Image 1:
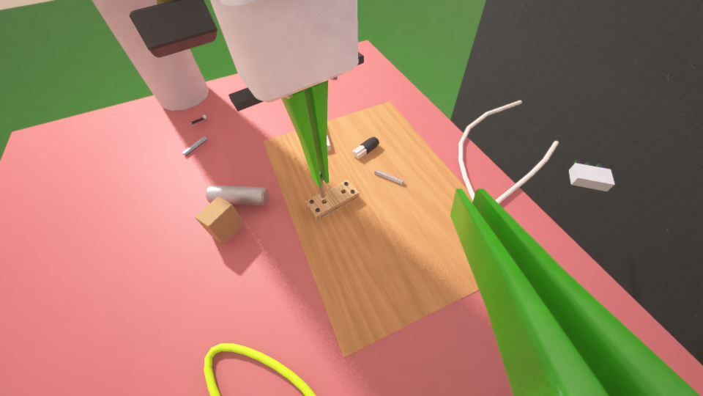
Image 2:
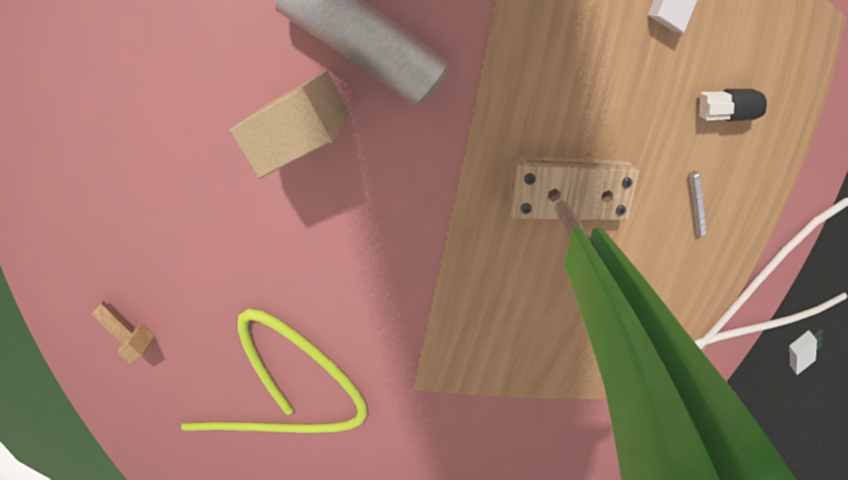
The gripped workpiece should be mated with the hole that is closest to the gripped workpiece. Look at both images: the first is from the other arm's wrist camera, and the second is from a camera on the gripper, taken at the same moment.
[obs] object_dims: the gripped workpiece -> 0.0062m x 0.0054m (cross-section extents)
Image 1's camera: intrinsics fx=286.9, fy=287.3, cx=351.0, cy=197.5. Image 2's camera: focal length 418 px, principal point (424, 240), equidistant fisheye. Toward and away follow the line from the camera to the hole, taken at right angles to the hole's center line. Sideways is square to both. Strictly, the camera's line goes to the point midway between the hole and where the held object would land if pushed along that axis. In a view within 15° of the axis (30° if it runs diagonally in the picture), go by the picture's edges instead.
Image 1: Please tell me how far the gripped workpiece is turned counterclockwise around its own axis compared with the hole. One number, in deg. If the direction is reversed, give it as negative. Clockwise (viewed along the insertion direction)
0
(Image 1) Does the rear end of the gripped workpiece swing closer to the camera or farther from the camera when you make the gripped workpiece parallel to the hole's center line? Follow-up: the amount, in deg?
0°
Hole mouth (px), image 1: (324, 201)
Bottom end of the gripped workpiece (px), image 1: (323, 196)
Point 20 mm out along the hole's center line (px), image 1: (322, 190)
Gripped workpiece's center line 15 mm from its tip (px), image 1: (321, 187)
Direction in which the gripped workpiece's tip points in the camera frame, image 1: [0.04, 0.59, 0.81]
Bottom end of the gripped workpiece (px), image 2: (561, 206)
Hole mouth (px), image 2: (554, 195)
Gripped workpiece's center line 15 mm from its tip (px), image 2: (572, 223)
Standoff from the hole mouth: 10 mm
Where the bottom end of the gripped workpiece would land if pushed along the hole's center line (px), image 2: (554, 195)
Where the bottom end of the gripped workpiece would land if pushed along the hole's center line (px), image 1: (324, 201)
